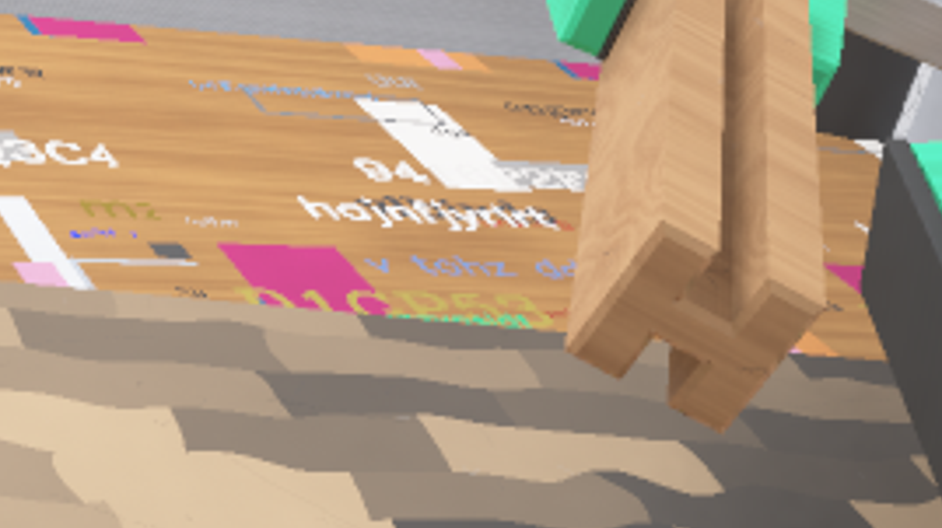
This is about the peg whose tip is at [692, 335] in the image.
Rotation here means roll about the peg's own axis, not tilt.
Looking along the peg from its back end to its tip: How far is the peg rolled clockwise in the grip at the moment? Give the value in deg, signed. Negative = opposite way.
-6

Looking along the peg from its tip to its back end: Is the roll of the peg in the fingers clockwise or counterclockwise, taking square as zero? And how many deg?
Clockwise, 6°

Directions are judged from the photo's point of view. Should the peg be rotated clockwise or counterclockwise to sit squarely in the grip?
Counterclockwise
